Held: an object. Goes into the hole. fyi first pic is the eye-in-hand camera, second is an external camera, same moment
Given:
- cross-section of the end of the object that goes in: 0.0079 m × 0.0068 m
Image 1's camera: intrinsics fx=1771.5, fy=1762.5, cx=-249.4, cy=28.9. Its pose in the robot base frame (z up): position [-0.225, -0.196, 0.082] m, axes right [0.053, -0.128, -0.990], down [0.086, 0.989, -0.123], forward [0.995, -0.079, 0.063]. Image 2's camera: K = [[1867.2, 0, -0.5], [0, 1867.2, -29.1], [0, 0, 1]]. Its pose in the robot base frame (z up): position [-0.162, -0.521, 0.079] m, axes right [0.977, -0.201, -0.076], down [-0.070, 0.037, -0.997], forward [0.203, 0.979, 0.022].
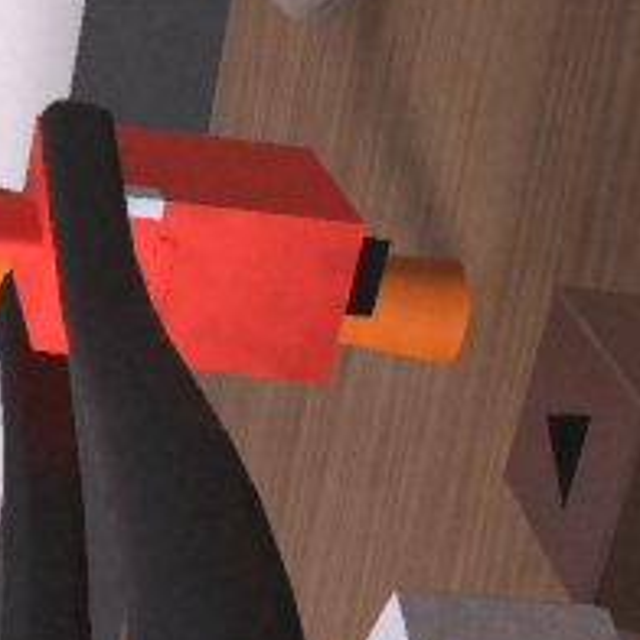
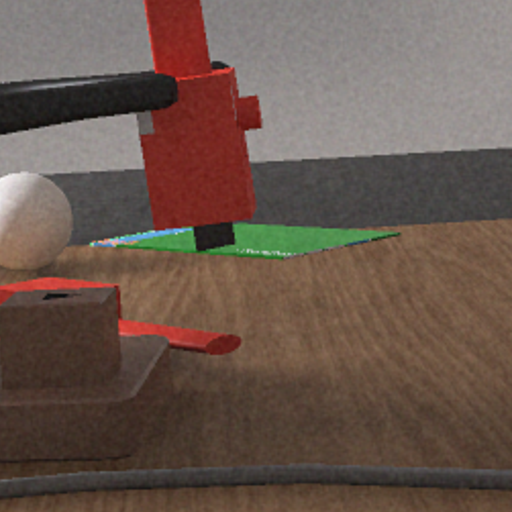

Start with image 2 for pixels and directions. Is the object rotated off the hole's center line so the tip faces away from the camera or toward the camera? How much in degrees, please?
Away, 1°
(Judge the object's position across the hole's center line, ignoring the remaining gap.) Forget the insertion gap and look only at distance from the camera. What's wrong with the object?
Too close to the camera.
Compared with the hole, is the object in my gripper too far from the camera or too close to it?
It's too close to the camera.
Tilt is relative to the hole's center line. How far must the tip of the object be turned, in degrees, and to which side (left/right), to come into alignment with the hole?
5 degrees, left
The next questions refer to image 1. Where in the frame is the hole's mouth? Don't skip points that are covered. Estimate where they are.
[566, 446]
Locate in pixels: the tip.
[374, 268]
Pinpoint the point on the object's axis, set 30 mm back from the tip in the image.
[49, 230]
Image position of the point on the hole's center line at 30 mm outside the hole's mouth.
[167, 392]
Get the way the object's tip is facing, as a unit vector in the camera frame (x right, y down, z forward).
[0.99, 0.12, 0.02]
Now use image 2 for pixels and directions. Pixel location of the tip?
[211, 247]
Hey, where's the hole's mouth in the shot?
[57, 296]
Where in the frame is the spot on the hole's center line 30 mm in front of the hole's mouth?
[44, 134]
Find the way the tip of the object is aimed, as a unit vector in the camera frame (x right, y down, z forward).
[0.15, 0.99, -0.02]
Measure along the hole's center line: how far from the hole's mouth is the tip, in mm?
7.6 mm
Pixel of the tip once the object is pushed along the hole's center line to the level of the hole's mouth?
[214, 289]
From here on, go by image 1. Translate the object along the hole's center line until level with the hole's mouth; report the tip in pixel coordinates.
[458, 279]
